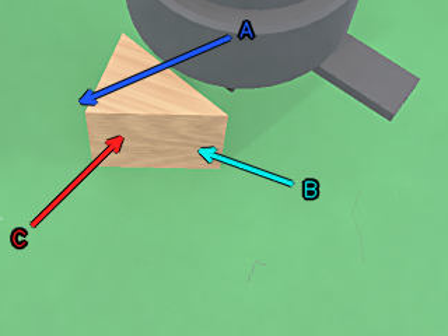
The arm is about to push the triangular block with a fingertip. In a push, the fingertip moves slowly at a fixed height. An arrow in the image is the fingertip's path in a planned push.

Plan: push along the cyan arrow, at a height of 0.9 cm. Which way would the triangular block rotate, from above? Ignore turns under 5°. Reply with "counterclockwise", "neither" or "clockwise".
neither
